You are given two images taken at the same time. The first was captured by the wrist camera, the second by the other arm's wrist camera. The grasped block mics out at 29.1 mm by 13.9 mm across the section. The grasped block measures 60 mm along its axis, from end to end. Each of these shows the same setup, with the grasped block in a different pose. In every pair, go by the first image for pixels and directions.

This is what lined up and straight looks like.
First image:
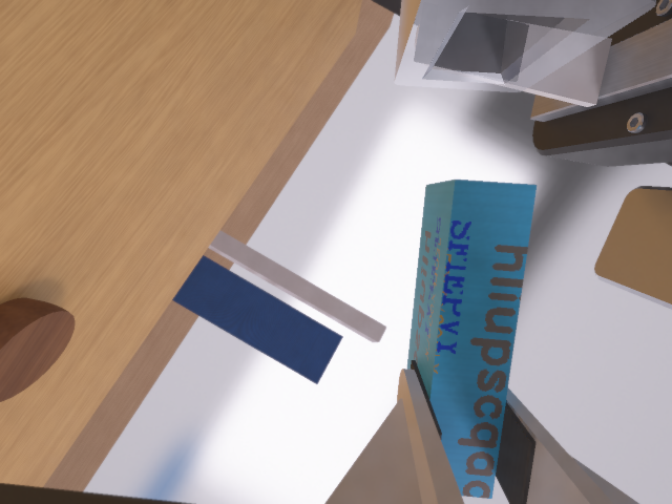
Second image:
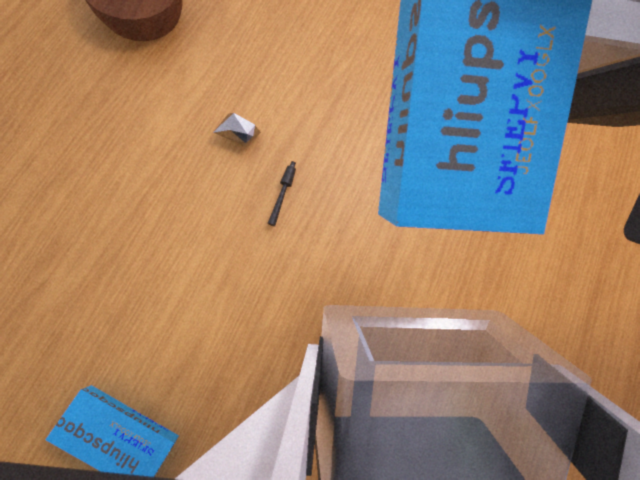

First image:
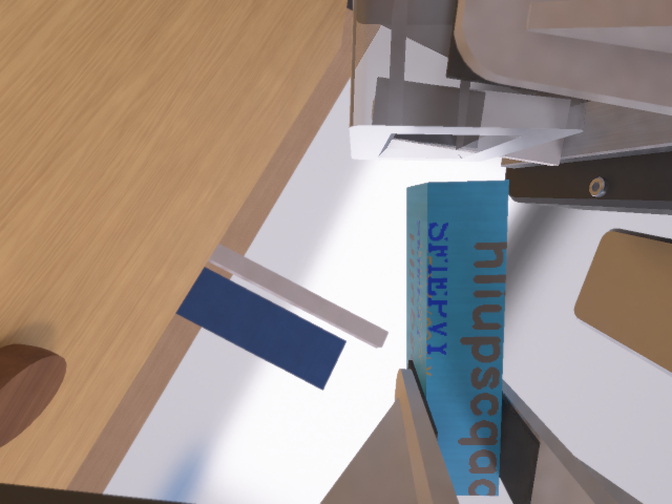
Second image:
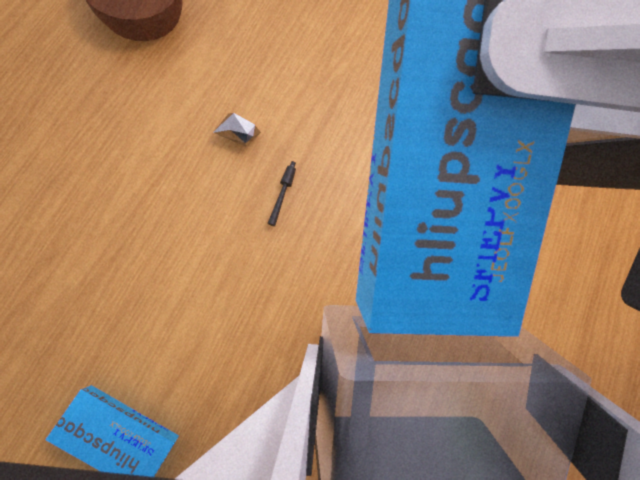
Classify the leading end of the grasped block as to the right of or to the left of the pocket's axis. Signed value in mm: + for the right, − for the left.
3.3
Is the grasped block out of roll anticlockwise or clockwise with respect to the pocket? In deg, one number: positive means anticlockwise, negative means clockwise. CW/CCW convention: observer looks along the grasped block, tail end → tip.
0
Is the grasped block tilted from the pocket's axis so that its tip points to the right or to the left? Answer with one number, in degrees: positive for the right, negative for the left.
-3
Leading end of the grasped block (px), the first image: (448, 184)
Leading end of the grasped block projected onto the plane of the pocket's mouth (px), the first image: (450, 151)
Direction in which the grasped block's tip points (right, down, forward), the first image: [-0.02, -0.99, -0.13]

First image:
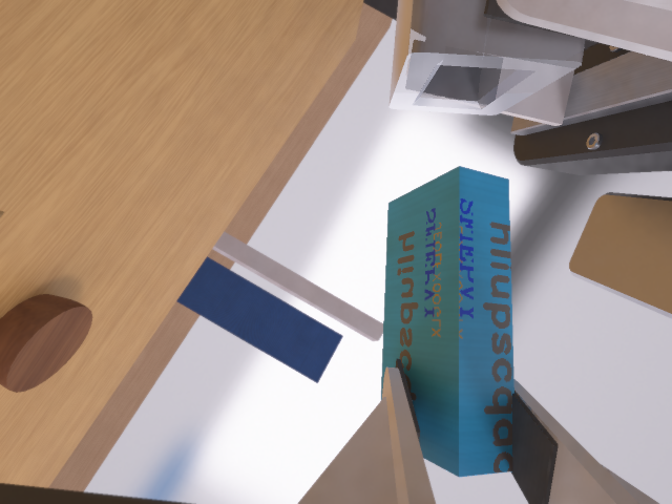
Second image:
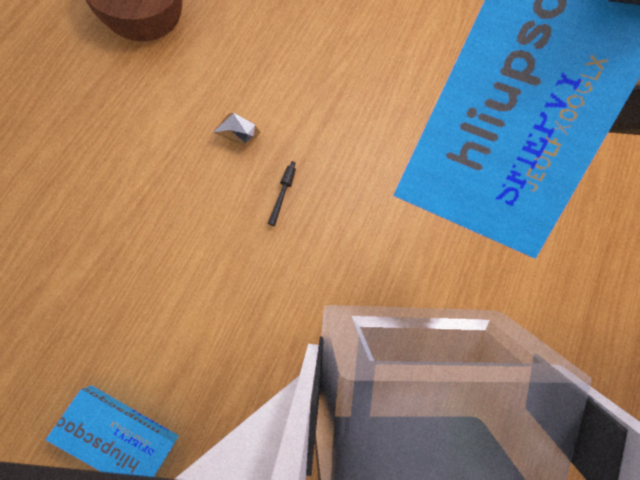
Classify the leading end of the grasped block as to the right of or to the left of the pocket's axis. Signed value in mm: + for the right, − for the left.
-2.3
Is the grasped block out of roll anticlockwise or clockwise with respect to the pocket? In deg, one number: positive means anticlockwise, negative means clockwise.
-25
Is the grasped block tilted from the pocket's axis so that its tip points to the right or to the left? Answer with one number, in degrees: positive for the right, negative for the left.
-5
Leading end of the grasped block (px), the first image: (441, 191)
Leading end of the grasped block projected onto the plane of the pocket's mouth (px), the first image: (453, 88)
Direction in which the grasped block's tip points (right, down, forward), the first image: [0.06, -0.98, 0.19]

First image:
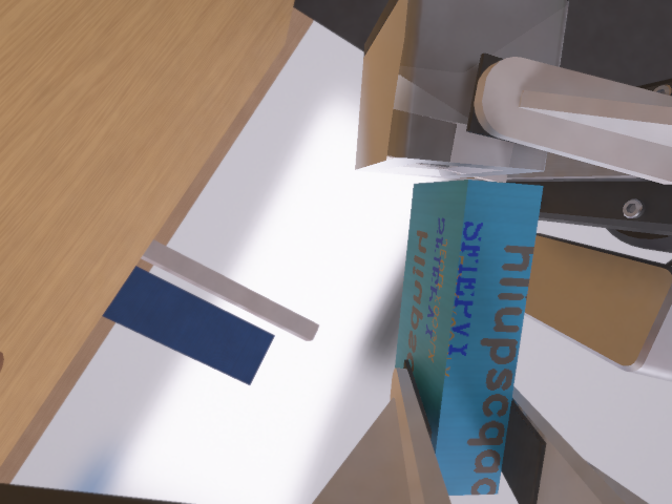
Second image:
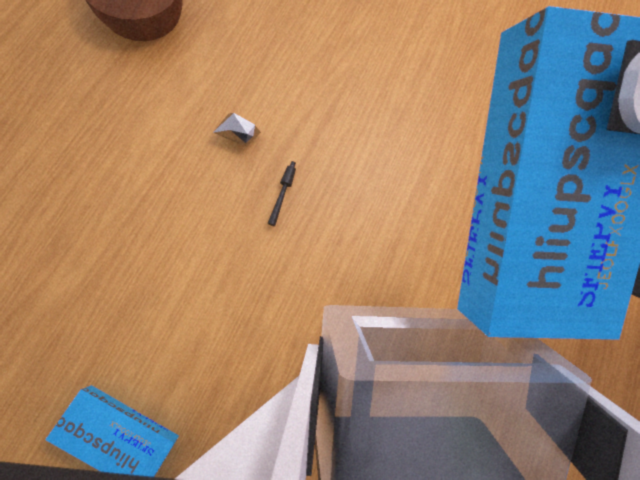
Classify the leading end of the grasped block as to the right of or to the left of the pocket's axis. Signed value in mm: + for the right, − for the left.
8.5
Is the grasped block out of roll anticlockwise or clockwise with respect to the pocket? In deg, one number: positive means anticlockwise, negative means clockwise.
0
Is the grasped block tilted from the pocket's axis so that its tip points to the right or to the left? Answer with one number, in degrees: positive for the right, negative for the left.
0
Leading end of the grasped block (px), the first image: (467, 184)
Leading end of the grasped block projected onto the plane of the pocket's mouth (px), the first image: (470, 165)
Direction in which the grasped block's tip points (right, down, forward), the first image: [0.07, -0.99, -0.14]

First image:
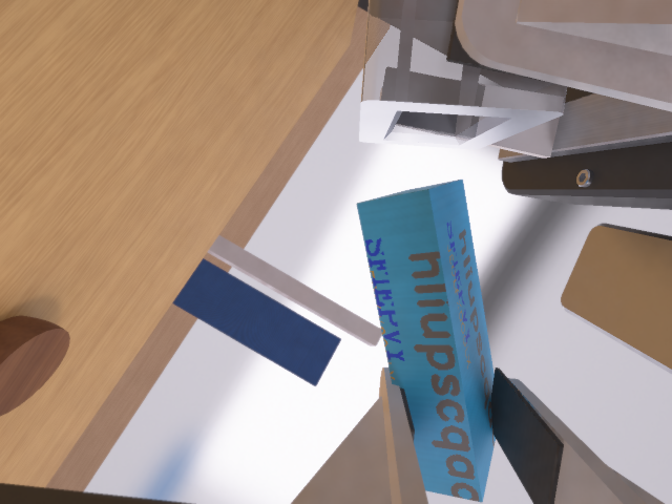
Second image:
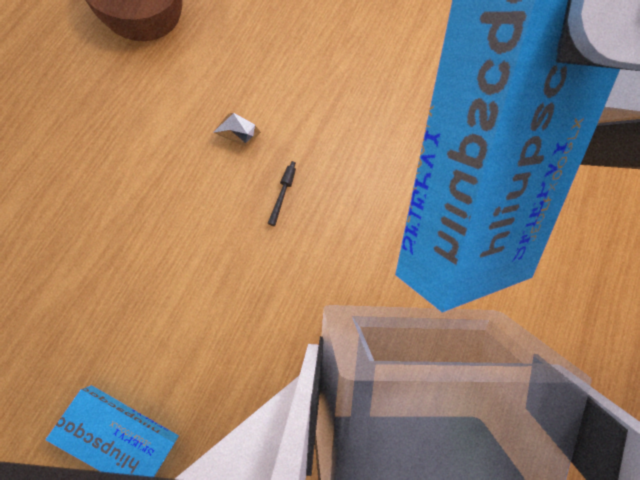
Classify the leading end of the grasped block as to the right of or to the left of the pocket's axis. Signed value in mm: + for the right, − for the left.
-2.7
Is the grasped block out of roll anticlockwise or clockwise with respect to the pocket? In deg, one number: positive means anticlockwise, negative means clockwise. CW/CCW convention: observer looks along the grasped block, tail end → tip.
26
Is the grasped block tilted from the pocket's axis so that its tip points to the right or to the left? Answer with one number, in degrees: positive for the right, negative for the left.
-15
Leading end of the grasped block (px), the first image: (415, 189)
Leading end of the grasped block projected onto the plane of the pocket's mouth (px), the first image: (421, 125)
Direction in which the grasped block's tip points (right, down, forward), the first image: [-0.20, -0.97, -0.14]
